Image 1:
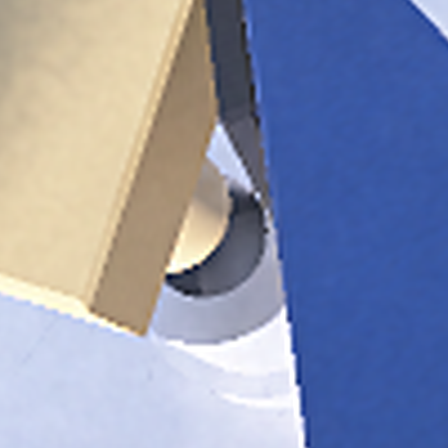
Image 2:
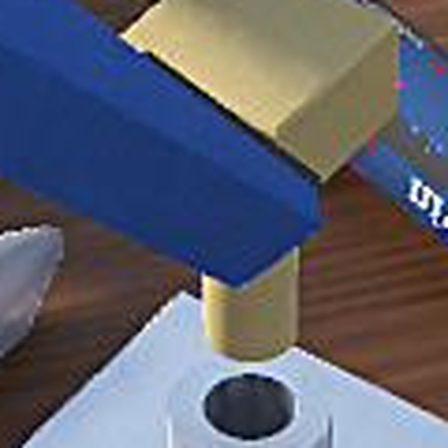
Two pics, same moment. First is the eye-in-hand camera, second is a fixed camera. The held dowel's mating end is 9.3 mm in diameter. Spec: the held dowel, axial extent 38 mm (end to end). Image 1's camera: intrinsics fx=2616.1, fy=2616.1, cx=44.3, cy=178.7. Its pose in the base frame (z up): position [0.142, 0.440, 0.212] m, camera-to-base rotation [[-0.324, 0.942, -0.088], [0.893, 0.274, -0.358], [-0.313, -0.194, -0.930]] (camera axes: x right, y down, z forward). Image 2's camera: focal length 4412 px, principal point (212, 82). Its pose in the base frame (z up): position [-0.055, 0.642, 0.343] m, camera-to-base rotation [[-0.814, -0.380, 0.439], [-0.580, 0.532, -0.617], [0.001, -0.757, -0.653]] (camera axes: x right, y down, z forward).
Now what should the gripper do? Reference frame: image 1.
It's lined up and straight, so push it straight in.
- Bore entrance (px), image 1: (205, 234)
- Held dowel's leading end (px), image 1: (166, 208)
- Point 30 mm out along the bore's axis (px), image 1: (85, 152)
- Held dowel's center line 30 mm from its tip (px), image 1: (29, 120)
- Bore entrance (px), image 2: (249, 406)
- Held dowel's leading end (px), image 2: (250, 330)
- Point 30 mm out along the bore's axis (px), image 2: (251, 186)
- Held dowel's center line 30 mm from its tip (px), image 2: (250, 101)
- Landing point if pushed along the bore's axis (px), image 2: (250, 406)
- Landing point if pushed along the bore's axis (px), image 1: (205, 234)
